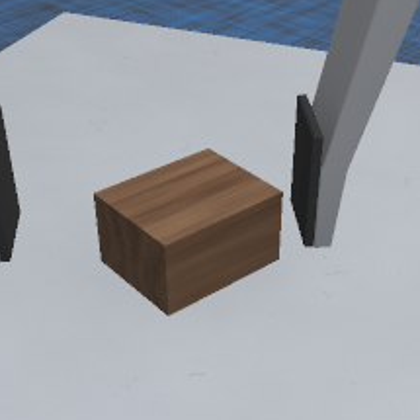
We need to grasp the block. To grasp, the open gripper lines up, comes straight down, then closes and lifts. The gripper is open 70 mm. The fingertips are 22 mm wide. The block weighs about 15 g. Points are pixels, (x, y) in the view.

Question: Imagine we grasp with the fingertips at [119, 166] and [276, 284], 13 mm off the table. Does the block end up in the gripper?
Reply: Yes
